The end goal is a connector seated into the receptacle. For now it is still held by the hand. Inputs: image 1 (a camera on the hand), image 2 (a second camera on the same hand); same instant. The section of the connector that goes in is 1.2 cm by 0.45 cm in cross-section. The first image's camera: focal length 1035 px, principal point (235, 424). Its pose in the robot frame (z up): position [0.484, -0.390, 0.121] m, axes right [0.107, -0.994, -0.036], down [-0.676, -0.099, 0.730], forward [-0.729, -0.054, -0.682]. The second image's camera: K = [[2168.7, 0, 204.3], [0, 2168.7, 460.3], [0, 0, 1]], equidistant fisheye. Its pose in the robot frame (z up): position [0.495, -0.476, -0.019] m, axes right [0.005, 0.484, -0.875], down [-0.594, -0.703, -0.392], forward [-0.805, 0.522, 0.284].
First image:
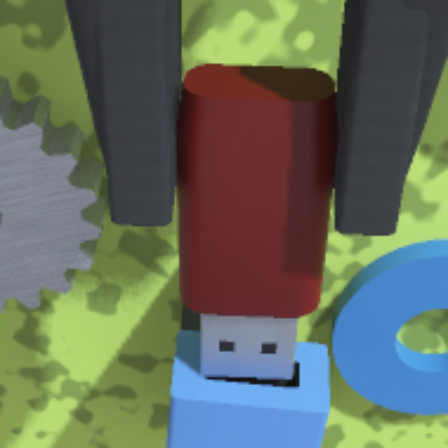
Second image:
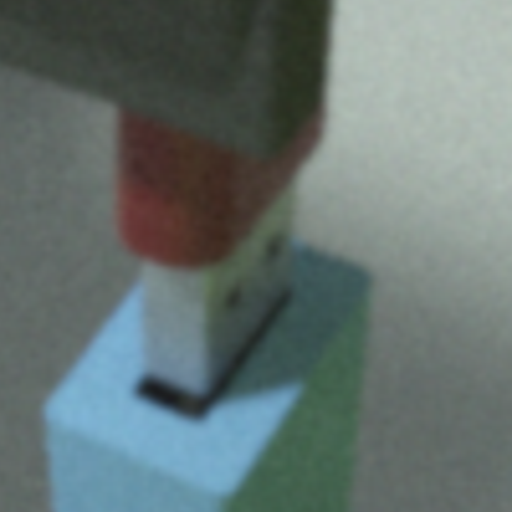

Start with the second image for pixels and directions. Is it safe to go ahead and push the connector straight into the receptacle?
Not yet. Tilt the connector's back end 5° toward the viewer, pivoting on its tip. Shift the connector 1 mm toward the viewer. Then slide it straight in.
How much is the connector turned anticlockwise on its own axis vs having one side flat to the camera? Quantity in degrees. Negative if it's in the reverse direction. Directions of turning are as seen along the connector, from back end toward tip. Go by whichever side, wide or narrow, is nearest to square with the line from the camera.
-27
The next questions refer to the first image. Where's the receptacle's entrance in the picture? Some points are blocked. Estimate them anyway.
(251, 370)
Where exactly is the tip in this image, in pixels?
(247, 366)
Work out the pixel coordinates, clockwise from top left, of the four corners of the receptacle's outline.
(205, 351), (299, 361), (299, 388), (203, 379)
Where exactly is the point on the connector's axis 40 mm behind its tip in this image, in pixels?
(258, 92)
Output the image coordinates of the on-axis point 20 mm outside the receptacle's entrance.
(271, 249)
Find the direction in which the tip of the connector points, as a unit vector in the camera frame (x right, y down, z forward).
[-0.02, 0.66, 0.75]
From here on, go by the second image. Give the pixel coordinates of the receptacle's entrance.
(213, 341)
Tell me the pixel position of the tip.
(218, 326)
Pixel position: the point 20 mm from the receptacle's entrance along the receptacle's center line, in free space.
(217, 115)
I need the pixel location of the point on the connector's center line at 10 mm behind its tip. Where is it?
(222, 208)
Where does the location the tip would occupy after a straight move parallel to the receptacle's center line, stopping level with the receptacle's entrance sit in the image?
(218, 333)
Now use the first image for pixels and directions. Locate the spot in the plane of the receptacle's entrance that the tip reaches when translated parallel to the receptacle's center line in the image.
(246, 370)
